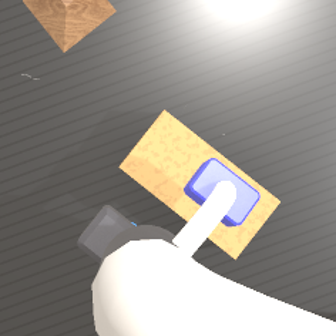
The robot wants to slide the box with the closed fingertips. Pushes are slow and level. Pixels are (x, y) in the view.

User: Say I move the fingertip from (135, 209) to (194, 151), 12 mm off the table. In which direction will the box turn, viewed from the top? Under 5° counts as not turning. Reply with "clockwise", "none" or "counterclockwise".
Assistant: clockwise
